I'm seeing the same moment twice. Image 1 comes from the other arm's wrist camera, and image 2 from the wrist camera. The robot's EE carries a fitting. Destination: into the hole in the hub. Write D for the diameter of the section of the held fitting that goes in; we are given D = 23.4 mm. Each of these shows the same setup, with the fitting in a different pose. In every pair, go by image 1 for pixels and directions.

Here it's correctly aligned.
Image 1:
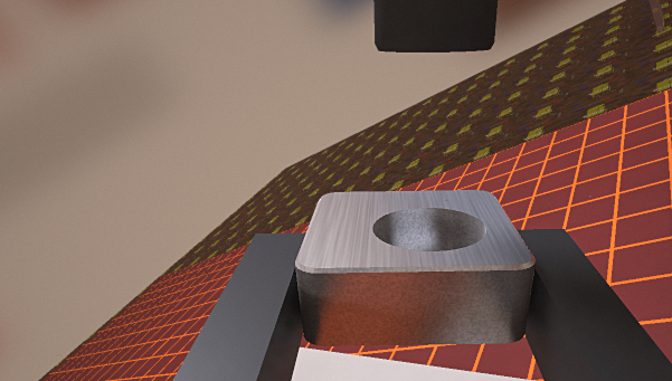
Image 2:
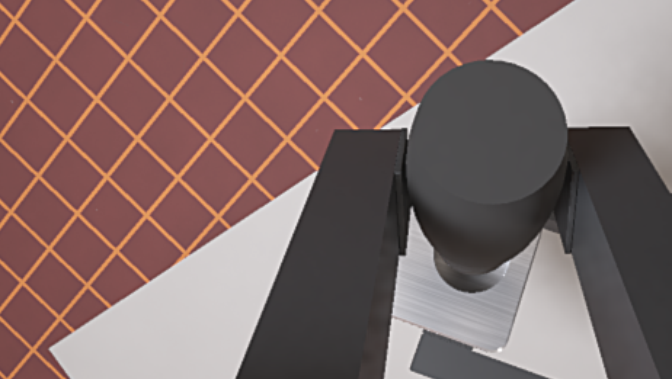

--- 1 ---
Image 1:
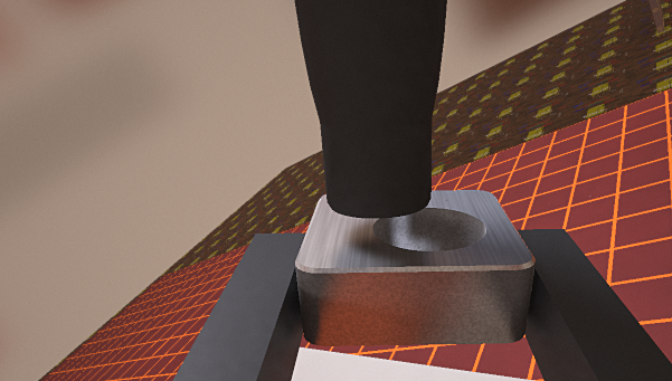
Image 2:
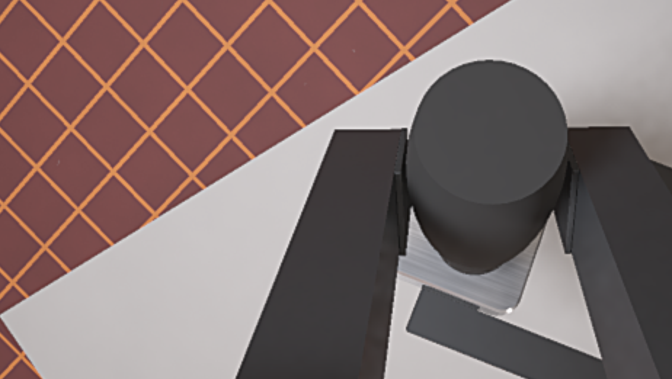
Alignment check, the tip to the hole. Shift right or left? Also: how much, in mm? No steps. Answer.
right, 11.5 mm
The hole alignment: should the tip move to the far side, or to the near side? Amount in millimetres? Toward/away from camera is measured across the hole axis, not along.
far side, 2.1 mm
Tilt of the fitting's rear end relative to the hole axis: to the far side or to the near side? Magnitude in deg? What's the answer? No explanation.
far side, 2.1 degrees
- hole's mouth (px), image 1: (429, 227)

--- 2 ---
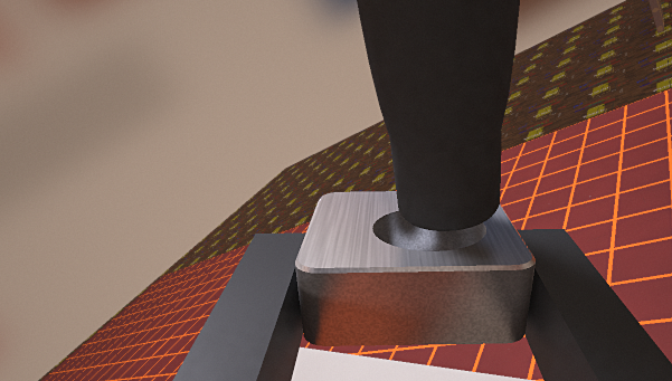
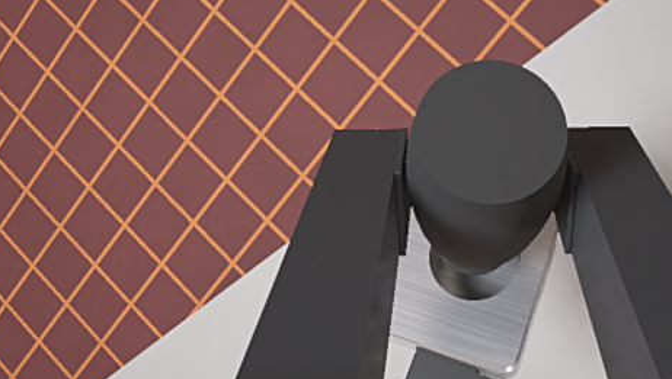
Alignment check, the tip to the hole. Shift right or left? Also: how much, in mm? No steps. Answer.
left, 4.4 mm
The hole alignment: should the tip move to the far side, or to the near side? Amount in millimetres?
near side, 1.5 mm
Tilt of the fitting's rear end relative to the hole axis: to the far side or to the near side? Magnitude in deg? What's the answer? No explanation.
near side, 9.1 degrees
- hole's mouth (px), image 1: (429, 227)

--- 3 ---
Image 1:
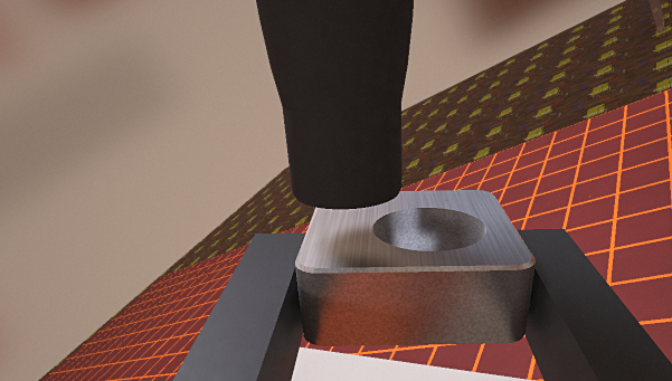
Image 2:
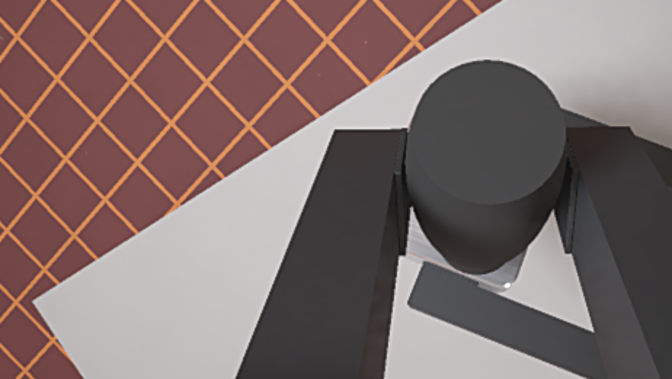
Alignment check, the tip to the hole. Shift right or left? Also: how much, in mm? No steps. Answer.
right, 18.2 mm
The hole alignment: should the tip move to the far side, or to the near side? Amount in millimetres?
far side, 5.4 mm
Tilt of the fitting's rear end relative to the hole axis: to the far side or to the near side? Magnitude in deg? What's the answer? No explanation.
far side, 0.5 degrees
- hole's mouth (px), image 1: (429, 227)
